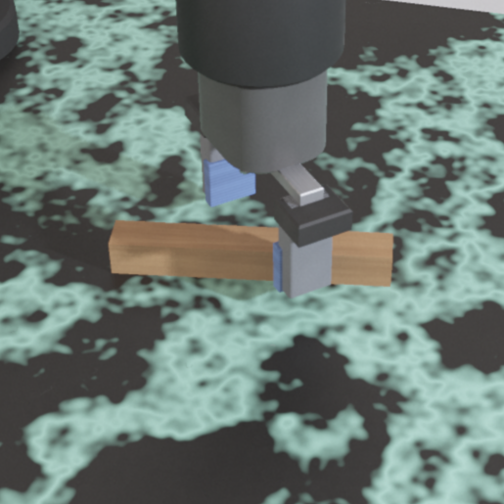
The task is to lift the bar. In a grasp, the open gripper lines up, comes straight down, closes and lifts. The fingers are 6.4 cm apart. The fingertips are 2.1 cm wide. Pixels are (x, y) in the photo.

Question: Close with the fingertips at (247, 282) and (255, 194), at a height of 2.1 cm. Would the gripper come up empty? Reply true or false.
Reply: true
